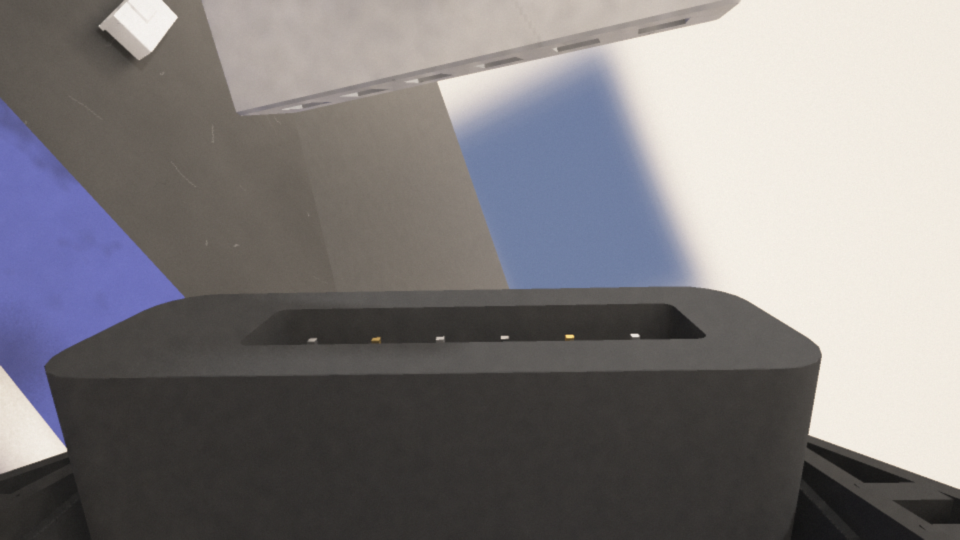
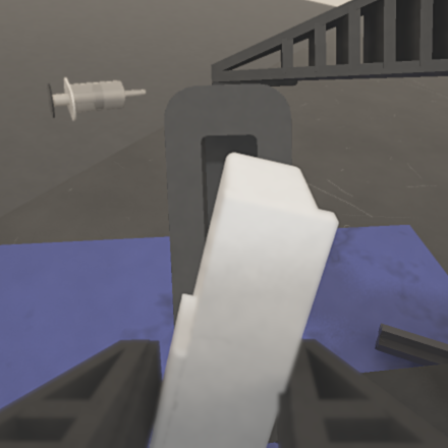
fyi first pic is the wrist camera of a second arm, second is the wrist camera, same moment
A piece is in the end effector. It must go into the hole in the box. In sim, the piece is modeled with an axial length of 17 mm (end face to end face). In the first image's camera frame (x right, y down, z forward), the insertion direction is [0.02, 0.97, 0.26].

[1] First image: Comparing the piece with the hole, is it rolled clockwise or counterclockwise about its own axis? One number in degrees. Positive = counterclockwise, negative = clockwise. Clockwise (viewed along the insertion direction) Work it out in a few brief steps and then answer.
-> Across its leading end, its midline runs from [266, 114] to [733, 10]
Matched to the hole, that would run from [231, 115] to [710, 23]
So it's rolled about 15° clockwise
Final answer: -15

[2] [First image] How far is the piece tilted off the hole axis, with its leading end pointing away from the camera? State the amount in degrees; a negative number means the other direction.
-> 2

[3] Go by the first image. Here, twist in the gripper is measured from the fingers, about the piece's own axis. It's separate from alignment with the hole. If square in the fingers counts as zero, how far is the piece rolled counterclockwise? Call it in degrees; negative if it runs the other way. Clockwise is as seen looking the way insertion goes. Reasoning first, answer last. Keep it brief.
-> Across its leading end, its midline runs from [266, 114] to [733, 10]
Square in the fingers, that would run from [231, 115] to [709, 23]
So it's rolled about 15° clockwise
Final answer: -15

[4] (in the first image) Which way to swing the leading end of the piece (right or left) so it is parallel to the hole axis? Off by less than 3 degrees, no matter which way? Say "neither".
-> left
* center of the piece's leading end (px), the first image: [463, 70]
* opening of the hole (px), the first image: [472, 322]
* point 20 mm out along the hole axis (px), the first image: [465, 92]
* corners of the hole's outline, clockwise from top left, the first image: [234, 345], [279, 309], [670, 303], [710, 338]
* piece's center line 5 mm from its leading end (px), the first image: [451, 2]
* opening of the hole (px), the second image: [232, 255]
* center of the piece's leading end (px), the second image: [225, 309]
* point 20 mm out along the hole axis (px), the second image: [224, 303]
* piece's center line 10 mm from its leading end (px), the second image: [224, 364]
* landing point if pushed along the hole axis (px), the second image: [233, 255]
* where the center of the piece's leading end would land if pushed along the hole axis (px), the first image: [470, 323]

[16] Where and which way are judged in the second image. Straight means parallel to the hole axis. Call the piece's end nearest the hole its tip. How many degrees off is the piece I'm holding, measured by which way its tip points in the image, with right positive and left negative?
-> -4°
